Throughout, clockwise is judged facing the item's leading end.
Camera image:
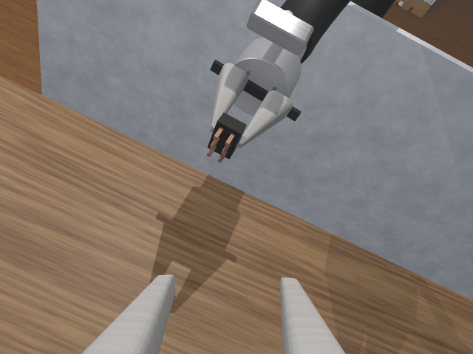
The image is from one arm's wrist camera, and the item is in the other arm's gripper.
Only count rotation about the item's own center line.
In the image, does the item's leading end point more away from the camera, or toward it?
toward
